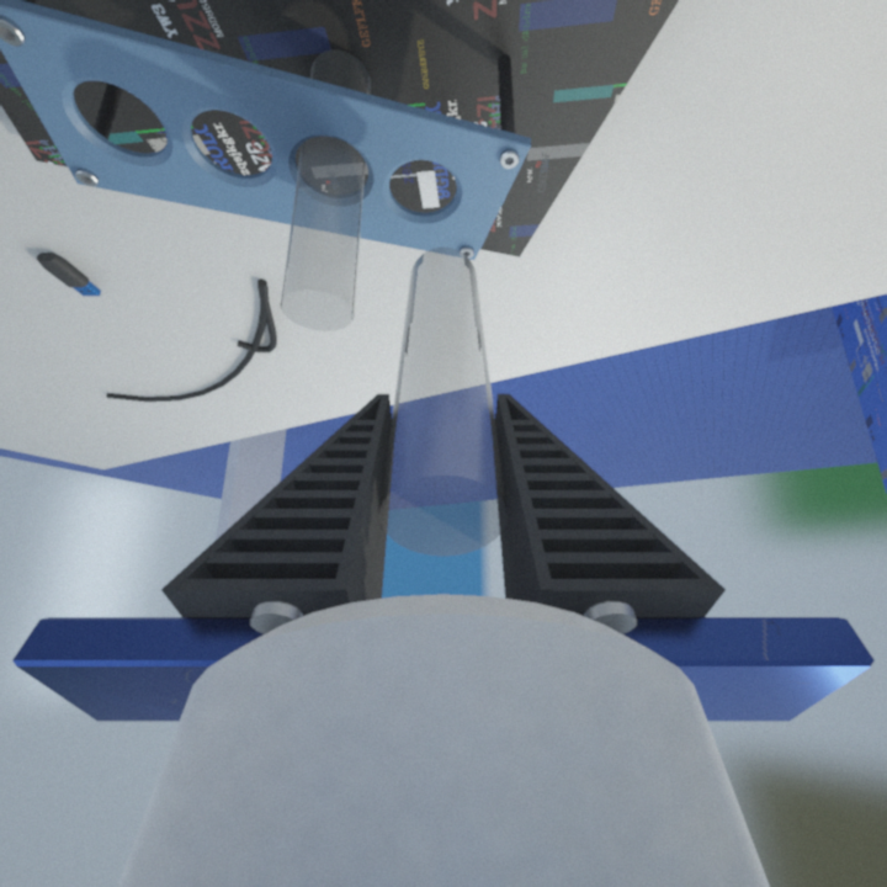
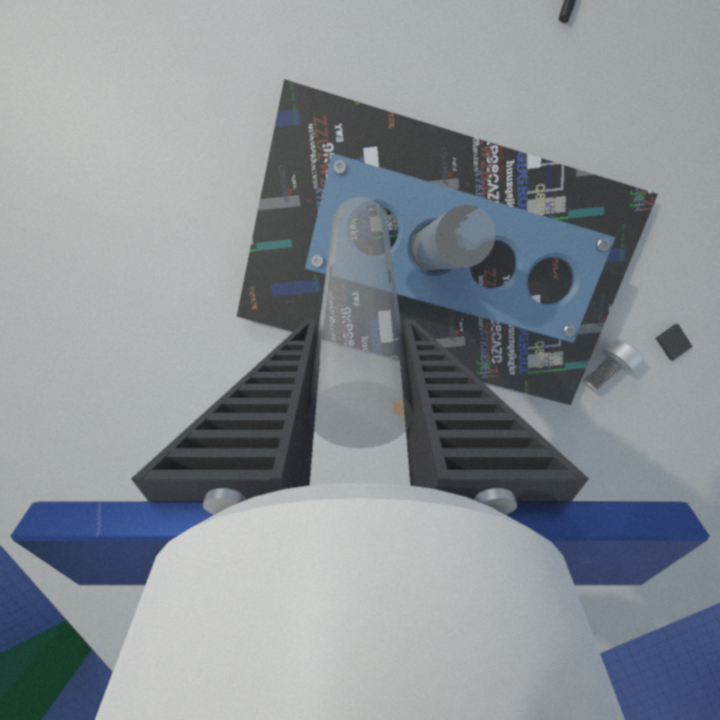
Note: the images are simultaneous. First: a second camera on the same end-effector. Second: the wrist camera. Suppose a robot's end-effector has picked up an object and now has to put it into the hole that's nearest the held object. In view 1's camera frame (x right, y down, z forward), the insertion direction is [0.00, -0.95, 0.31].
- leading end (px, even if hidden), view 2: [360, 224]
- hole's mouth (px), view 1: [422, 193]
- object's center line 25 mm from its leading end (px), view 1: [443, 314]
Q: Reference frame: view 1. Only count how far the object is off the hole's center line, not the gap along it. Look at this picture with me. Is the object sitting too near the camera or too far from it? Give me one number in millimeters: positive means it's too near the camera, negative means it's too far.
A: +2.3 mm
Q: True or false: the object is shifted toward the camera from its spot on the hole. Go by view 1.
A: True
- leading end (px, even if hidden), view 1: [443, 279]
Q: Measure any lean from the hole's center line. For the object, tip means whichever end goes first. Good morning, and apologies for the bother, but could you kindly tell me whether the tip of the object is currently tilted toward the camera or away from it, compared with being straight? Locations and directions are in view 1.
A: Away
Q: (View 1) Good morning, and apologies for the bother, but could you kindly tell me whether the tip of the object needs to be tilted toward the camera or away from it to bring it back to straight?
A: Toward
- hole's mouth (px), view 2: [374, 230]
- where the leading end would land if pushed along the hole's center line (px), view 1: [444, 189]
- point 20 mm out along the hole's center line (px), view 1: [421, 237]
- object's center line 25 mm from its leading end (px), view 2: [360, 251]
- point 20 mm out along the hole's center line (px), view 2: [376, 225]
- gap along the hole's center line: 39.3 mm
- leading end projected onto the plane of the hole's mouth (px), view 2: [359, 234]
